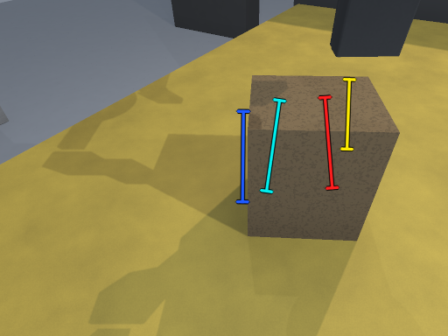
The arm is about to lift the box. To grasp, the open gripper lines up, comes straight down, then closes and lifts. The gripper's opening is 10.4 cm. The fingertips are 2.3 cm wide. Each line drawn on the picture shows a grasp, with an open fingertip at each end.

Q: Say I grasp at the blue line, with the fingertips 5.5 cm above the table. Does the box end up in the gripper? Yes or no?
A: Yes
